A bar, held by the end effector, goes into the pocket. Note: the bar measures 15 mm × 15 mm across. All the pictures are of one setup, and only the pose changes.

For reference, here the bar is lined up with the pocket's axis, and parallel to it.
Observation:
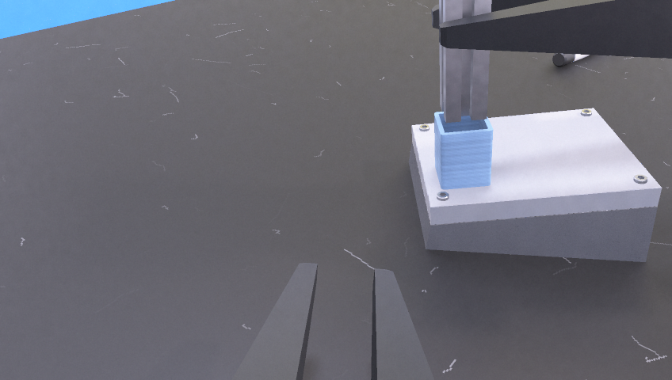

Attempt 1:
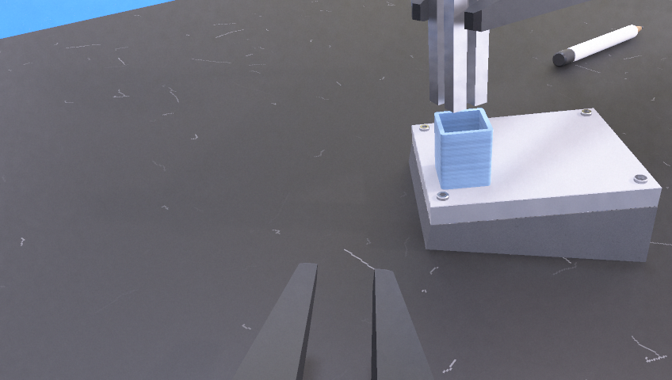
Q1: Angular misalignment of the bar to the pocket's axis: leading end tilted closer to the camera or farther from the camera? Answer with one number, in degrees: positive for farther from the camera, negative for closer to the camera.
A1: -3
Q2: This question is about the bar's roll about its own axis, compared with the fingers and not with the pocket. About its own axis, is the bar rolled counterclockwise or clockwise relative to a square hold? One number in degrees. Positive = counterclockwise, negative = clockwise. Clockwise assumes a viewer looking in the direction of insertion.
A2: -19
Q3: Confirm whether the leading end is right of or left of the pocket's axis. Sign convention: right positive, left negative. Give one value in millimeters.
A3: -1.9
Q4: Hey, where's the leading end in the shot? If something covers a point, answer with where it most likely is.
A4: (457, 101)

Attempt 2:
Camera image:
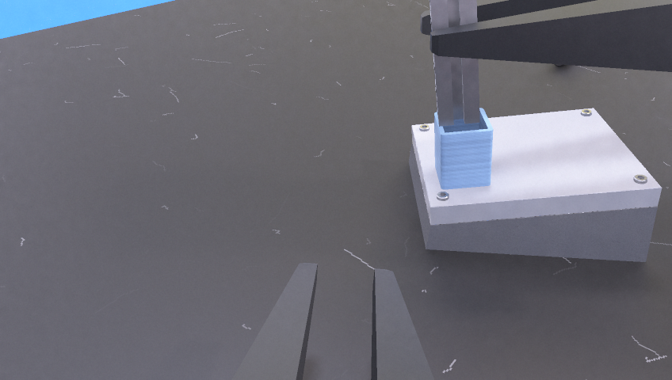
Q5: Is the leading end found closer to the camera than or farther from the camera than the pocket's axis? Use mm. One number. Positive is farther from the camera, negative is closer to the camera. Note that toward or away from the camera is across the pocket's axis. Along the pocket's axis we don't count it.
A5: 0.7
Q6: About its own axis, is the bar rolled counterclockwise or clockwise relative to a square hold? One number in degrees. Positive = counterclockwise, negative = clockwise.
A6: -8
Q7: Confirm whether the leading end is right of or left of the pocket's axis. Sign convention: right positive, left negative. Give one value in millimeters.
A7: -1.9
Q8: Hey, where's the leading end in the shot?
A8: (457, 115)

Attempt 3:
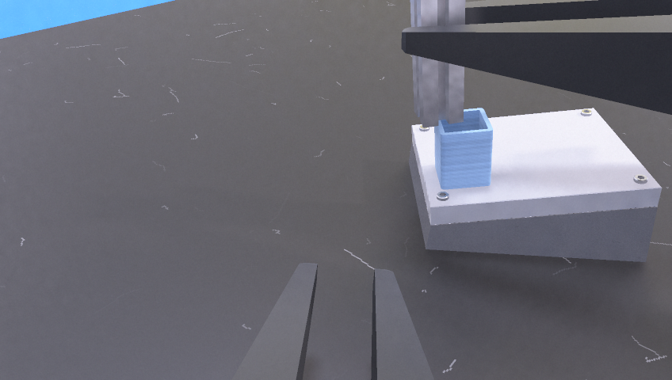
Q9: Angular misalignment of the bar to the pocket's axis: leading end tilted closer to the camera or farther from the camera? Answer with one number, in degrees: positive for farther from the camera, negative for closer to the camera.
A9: 0
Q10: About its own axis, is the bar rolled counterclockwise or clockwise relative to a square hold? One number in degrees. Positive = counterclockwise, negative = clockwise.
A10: 26
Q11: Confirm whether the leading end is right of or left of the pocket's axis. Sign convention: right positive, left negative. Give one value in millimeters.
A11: -9.2
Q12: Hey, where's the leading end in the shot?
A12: (438, 116)

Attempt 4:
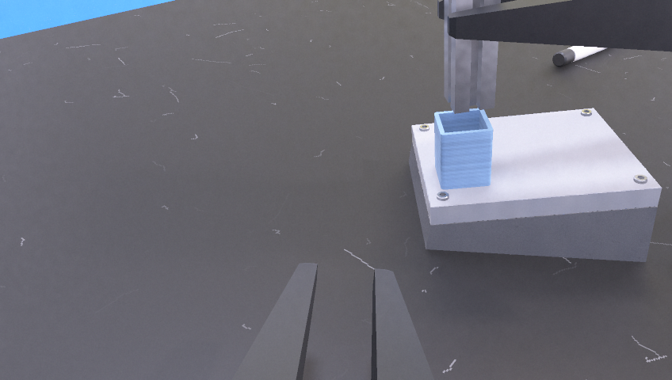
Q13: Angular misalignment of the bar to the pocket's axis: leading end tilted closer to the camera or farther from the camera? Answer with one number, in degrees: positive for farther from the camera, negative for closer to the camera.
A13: 2
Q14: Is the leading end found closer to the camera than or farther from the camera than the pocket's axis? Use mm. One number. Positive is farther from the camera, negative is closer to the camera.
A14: 2.9
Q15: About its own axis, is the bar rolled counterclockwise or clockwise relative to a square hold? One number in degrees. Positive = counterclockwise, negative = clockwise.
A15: 4
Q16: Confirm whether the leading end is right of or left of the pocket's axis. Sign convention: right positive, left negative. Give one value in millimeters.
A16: 2.1
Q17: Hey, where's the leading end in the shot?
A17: (468, 101)

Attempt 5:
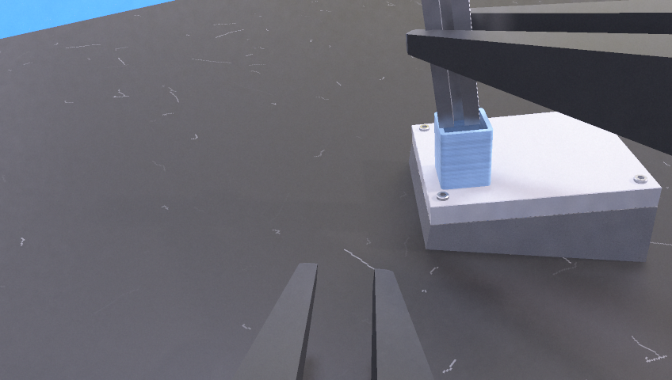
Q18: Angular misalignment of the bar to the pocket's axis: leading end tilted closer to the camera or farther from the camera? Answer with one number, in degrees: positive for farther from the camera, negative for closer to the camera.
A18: 5
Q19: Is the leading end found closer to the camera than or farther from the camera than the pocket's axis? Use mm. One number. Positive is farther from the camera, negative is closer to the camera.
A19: 1.4
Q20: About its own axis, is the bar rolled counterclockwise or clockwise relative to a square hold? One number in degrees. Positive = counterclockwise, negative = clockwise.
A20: 30
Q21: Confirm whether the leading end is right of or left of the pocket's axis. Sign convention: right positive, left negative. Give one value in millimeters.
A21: -1.3
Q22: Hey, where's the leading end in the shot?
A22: (459, 115)

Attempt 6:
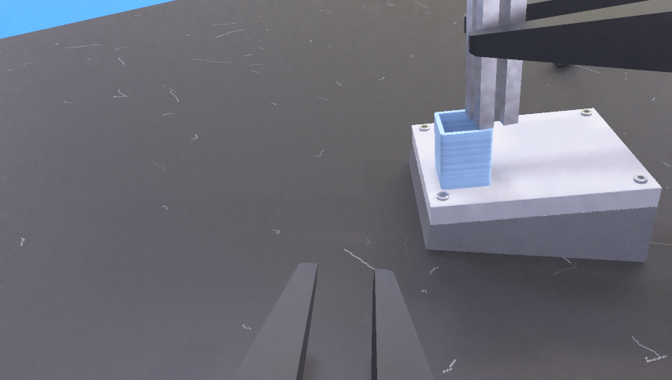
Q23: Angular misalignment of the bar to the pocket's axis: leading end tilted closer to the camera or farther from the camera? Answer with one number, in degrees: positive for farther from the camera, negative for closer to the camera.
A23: 1
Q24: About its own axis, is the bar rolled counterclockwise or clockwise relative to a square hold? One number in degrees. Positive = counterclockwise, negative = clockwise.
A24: 15
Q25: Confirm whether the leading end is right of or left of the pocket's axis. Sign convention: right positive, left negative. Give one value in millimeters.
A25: 10.5
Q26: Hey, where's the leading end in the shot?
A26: (490, 118)

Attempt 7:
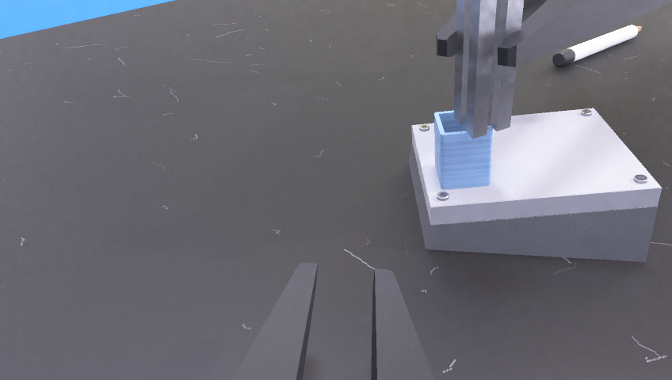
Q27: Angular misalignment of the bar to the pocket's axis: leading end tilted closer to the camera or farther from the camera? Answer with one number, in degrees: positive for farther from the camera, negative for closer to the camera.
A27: 10
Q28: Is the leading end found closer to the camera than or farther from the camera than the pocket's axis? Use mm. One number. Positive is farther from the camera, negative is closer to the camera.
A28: -5.2
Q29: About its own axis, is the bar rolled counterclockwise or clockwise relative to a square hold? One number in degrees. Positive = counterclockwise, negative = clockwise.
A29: -32
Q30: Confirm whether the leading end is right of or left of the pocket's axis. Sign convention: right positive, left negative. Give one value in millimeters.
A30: 6.8
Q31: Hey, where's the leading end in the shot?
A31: (481, 122)
